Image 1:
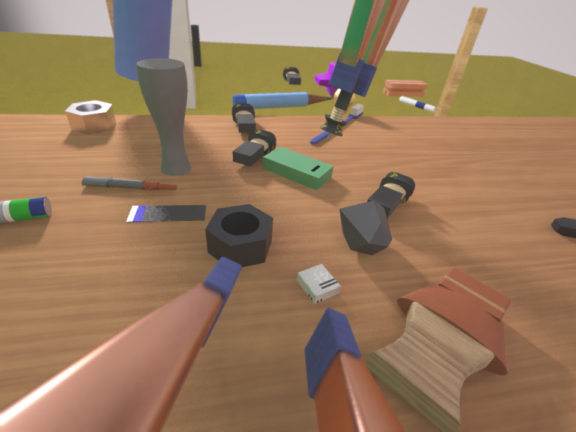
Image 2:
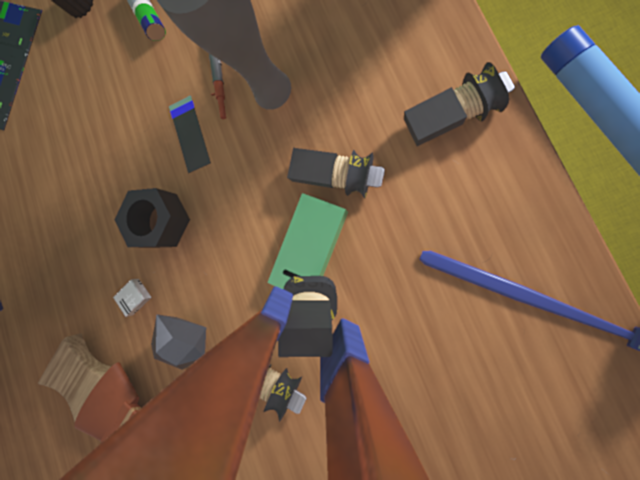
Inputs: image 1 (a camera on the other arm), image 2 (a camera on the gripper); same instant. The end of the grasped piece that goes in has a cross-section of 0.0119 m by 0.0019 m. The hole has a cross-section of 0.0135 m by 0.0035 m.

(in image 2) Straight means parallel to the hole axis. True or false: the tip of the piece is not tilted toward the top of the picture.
False
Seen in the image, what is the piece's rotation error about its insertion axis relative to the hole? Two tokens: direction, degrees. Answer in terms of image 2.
anticlockwise 21
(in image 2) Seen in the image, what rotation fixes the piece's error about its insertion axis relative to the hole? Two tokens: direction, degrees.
clockwise 21
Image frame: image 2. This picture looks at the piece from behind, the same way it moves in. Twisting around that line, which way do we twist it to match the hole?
Clockwise.
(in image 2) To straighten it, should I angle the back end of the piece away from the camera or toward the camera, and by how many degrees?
Away from the camera, 9 degrees
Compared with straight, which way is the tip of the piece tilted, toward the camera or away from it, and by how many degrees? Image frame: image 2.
Away from the camera, 9°
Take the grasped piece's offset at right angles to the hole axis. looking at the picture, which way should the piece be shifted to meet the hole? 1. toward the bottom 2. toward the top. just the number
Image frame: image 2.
2
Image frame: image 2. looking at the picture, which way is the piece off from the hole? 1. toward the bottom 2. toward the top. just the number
1
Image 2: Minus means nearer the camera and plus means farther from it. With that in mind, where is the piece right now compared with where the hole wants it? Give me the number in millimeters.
-14.2 mm
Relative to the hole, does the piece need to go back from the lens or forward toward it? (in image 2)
Back from the lens, 14.2 mm.
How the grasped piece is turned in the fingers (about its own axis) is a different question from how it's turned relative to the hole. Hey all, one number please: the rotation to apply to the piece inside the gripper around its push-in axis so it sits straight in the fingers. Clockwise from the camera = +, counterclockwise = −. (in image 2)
27°
